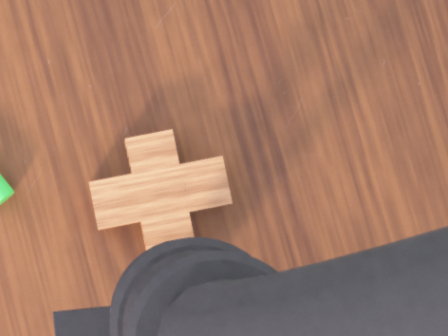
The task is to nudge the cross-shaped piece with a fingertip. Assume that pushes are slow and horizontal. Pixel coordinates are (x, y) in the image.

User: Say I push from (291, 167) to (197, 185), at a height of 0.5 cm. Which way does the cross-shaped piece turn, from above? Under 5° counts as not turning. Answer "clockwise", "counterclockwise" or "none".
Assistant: none
